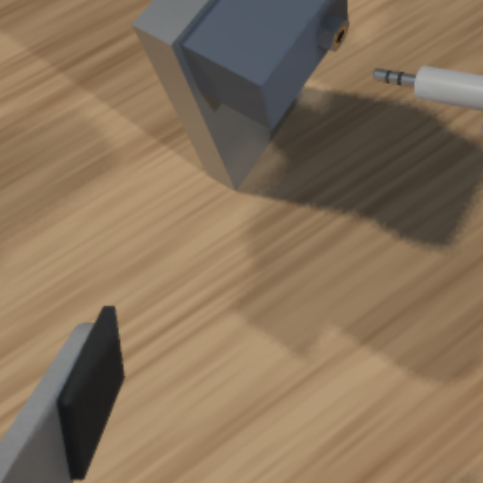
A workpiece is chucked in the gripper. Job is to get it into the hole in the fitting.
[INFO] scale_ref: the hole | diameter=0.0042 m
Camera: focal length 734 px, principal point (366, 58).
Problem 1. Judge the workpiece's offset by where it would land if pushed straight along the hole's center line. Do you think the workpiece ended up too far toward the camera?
Yes
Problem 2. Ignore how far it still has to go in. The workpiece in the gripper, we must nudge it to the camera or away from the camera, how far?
Away from the camera, 2.5 mm.
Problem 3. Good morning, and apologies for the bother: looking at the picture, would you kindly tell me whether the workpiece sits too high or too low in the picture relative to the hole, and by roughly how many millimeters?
Too low, by 4.9 mm
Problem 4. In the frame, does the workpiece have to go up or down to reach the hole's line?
It has to go up in the frame.
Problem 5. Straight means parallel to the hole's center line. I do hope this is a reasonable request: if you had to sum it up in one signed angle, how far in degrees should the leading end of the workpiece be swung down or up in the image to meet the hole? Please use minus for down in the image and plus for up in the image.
+14°
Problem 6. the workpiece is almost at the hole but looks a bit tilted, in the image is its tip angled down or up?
its tip is angled down.
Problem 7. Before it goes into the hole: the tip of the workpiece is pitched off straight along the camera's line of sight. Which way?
Away from the lens
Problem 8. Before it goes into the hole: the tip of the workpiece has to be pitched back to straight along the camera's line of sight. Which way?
Toward the lens
